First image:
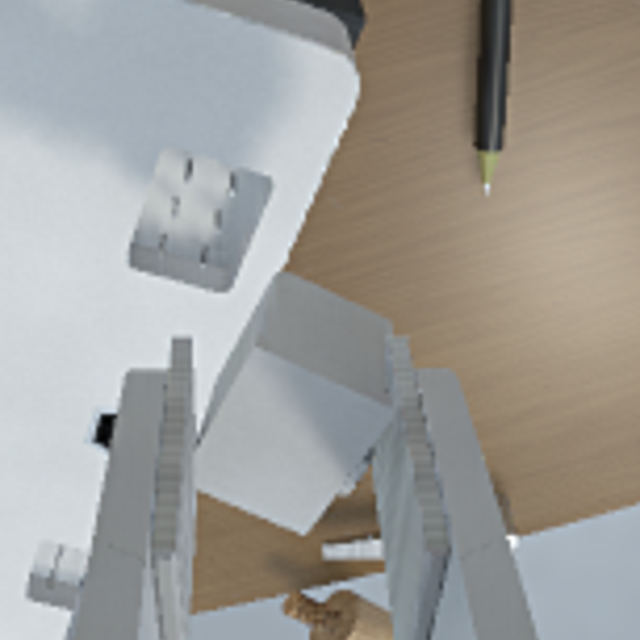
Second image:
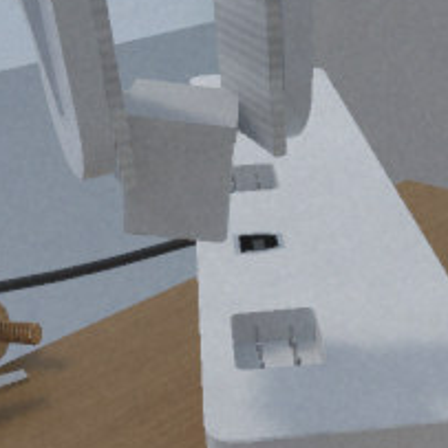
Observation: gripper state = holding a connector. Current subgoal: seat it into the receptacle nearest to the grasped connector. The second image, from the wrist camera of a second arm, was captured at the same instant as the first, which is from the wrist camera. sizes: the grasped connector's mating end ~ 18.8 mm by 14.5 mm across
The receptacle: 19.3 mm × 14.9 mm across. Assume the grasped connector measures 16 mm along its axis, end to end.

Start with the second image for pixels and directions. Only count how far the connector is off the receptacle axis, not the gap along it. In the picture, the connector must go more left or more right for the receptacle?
More right

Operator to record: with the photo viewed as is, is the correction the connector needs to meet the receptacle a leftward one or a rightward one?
Rightward

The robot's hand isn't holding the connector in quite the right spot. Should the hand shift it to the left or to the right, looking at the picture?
It should shift it to the right.

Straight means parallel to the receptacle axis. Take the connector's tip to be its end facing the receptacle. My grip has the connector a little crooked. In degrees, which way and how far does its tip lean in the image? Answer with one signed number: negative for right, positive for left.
9°

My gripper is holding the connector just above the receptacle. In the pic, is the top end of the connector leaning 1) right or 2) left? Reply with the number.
1

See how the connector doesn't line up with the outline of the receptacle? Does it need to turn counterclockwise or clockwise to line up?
counterclockwise

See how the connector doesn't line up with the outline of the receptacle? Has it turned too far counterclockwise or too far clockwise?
clockwise

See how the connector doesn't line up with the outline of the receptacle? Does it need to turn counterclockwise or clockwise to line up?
counterclockwise

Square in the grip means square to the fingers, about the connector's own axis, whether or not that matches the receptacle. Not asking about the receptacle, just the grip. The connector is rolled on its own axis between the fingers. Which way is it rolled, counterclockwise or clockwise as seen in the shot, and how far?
Clockwise, 23°
